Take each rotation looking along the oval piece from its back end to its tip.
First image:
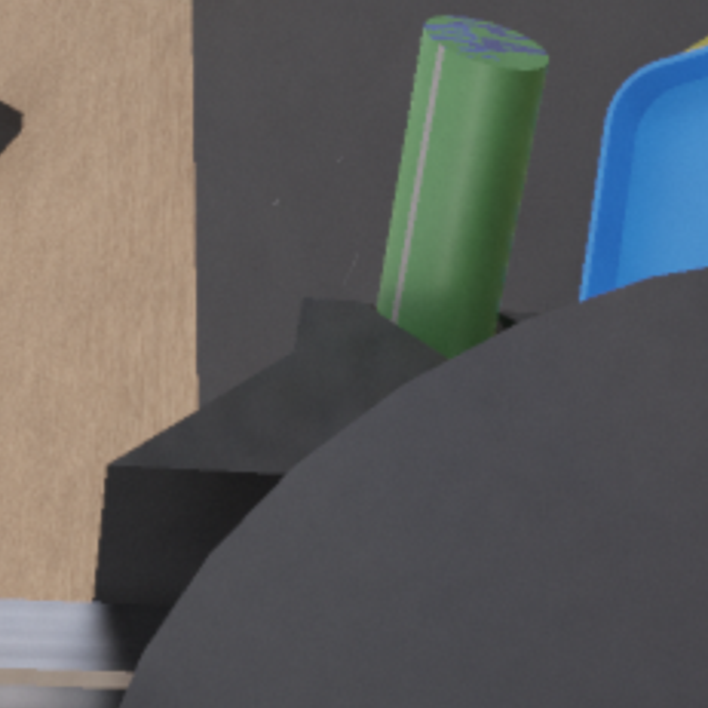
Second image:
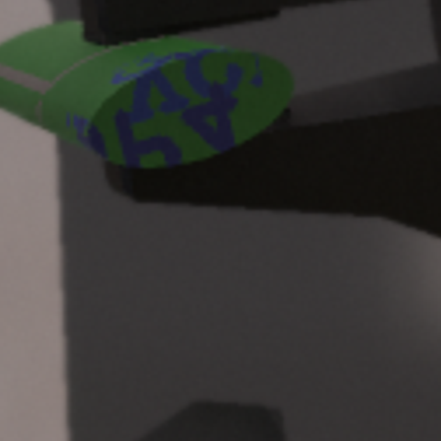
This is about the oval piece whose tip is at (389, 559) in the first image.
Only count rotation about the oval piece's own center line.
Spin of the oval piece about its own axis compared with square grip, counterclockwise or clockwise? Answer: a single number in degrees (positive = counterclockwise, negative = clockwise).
-6
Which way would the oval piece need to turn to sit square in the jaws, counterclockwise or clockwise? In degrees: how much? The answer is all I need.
6° counterclockwise
